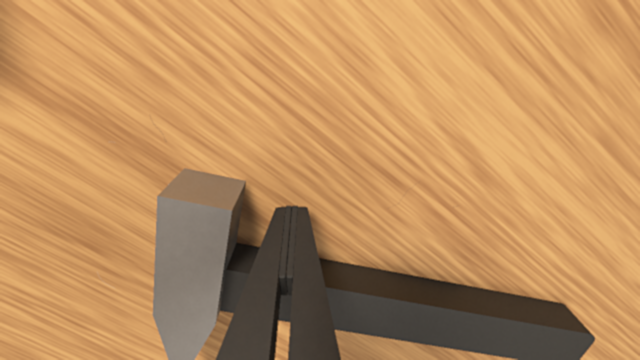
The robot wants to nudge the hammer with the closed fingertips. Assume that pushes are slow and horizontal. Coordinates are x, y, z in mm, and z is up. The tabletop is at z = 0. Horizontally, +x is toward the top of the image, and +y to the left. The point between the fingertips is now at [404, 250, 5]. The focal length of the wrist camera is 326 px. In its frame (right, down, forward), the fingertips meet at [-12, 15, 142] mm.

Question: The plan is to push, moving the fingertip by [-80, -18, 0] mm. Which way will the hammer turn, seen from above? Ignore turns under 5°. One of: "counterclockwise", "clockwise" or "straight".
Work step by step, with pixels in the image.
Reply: The push goes from [292, 214] to [332, 344].
In the image, it goes mostly down.
The center of mass is at [221, 273]. Projected to the push's height, it's at [225, 262].
The push's line passes right of the center of mass.
Pushing down, right of the center of mass, turns it clockwise.
Answer: clockwise
